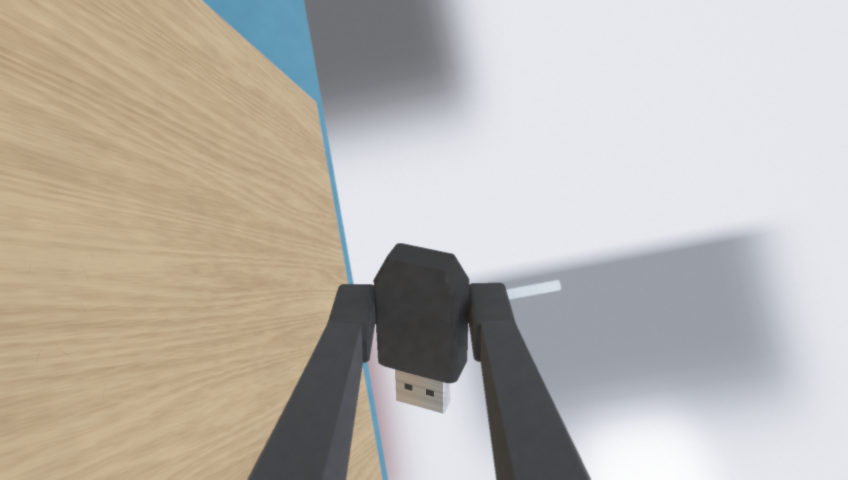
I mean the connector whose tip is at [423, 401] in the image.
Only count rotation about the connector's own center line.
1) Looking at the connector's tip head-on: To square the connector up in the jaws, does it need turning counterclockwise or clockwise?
Clockwise
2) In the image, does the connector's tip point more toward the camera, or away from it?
Away
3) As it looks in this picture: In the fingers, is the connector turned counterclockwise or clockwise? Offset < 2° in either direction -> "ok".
Clockwise
